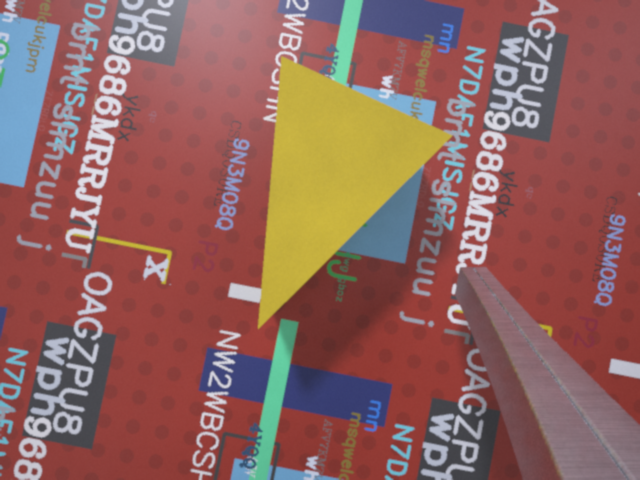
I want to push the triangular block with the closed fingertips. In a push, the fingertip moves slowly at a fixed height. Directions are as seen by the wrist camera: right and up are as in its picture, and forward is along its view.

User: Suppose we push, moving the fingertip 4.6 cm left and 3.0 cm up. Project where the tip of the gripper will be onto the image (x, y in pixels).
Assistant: [334, 189]

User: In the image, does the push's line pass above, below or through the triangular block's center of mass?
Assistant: Through it

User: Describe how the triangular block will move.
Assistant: It slides along with almost no turn.

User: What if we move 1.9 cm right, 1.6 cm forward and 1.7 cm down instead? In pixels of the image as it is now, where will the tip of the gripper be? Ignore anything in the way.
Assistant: [501, 320]

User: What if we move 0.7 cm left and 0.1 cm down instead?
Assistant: [447, 282]

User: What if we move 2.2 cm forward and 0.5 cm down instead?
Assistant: [447, 286]

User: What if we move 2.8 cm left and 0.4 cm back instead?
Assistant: [388, 280]
